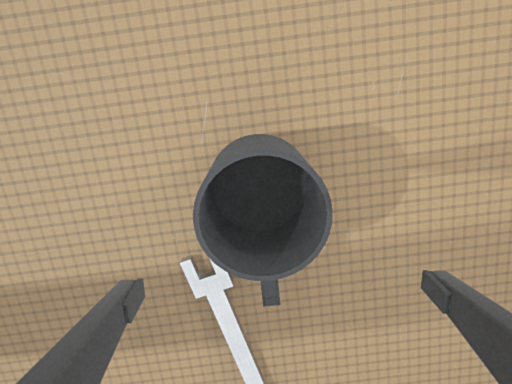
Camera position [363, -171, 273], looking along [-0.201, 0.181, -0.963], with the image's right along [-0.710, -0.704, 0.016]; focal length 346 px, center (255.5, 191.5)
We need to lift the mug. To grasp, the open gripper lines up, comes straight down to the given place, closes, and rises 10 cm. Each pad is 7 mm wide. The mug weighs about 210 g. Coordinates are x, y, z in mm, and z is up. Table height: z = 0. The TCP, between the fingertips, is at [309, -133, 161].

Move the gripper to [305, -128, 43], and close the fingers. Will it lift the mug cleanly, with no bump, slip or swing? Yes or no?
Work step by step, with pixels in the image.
Open fingertips: [194, 203] and [338, 199]
Their height above the table: 43 mm
Way in: clear.
The fingers overlap it by 36 mm from their tips.
Width at the pads: 82 mm
Once gripped, the pads press on it head-on.
Weight: about 210 g
Center of mass: [261, 204], 5 mm horizontally from the middle of where it's gripped
The pads can hold that.
Answer: Yes
